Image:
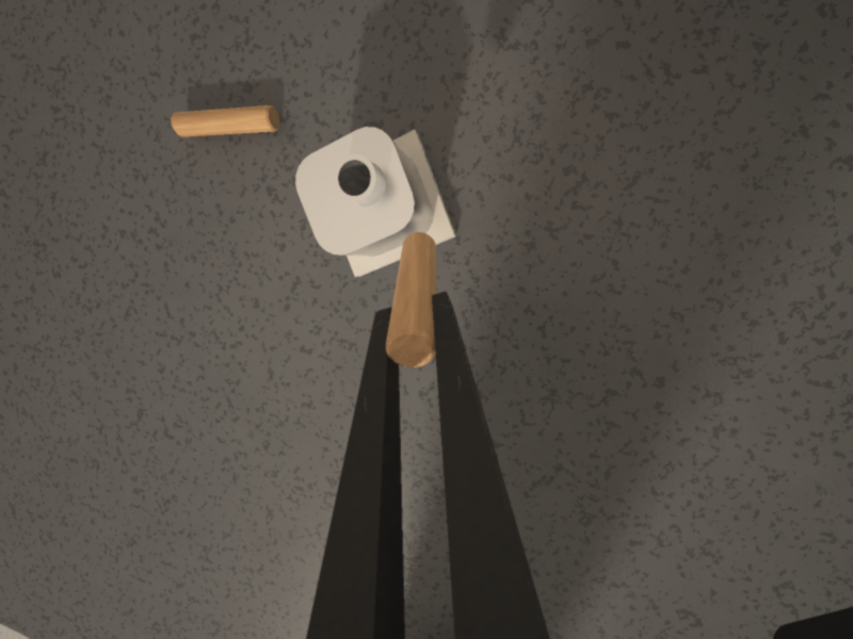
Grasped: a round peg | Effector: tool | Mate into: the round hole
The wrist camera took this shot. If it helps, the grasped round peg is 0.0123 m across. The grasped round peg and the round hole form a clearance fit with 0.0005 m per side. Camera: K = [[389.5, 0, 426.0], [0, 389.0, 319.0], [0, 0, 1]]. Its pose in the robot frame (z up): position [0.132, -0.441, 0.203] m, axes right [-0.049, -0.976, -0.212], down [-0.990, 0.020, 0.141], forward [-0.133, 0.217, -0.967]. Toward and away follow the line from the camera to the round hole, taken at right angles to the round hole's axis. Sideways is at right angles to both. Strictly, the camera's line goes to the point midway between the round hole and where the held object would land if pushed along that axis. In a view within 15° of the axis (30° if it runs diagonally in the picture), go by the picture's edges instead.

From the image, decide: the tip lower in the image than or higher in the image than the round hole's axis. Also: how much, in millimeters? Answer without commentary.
14.3 mm lower
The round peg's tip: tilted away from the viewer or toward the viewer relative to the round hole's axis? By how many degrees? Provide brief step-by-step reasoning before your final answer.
Tip at (419, 246)
50 mm back along its center line: (412, 327)
If it were straight, that would be at (372, 238)
The difference has a component of 63.3 px toward the viewer
At about 3.87 px/mm, that's 63.3 / 3.87 = 16.4 mm
Its tail end leans asin(16.4 / 50) = 19° that way, so its tip points away from the viewer
=> 19 degrees away
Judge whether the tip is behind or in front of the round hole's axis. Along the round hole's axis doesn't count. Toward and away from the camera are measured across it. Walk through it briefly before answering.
Tip at (419, 246), round hole at (354, 178)
Gap along the axis ≈ 3.5 mm
Pushed straight in, it lands at (421, 247)
Its miss has a component of 86.9 px toward the viewer
Scale that way ≈ 2.55 px/mm
Offset = 86.9 / 2.55 = 34.1 mm
=> in front
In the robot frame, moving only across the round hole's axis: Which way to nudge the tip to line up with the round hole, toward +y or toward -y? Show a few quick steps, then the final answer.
Move toward the bottom of the picture ≈ -14.3 mm, along [-0.91, 0.42, 0.00]
Move away from the viewer ≈ 34.1 mm, along [0.42, 0.91, 0.00]
y: -14.3 × 0.42 + 34.1 × 0.91 = 25.0 mm
=> +y
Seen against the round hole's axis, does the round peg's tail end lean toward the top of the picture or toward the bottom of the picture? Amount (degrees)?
21 degrees down
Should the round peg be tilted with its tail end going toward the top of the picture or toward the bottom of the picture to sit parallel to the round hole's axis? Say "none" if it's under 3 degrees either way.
up
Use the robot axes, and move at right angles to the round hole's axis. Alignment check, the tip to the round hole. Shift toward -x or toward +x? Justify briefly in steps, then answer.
Move toward the bottom of the picture ≈ -14.3 mm, along [-0.91, 0.42, 0.00]
Move away from the viewer ≈ 34.1 mm, along [0.42, 0.91, 0.00]
x: -14.3 × -0.91 + 34.1 × 0.42 = 27.3 mm
=> +x
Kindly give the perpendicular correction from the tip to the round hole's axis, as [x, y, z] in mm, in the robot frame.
[27.4, 24.8, 0.0]
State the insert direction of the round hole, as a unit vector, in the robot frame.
[0.00, 0.00, -1.00]
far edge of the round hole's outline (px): (339, 172)
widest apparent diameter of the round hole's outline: 36 px
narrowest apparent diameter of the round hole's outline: 32 px
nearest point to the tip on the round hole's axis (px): (350, 176)
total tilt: 29 degrees
